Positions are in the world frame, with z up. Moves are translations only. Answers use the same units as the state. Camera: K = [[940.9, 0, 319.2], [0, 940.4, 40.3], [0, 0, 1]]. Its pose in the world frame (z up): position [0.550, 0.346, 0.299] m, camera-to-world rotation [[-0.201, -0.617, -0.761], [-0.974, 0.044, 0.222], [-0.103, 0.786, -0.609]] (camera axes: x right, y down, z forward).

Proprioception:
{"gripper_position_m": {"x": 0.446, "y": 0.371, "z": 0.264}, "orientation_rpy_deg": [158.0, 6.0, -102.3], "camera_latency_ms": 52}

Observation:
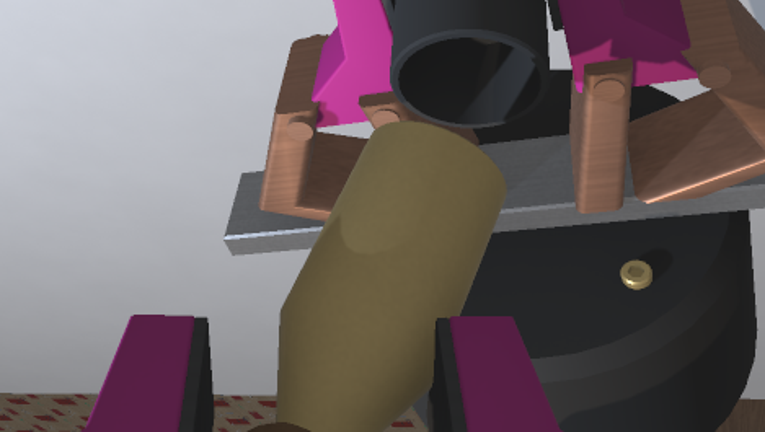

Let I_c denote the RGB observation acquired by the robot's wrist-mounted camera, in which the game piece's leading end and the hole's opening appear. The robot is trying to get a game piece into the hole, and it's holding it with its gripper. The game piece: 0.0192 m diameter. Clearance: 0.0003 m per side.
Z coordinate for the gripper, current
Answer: 0.264

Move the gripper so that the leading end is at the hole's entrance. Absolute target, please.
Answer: {"x": 0.444, "y": 0.367, "z": 0.250}
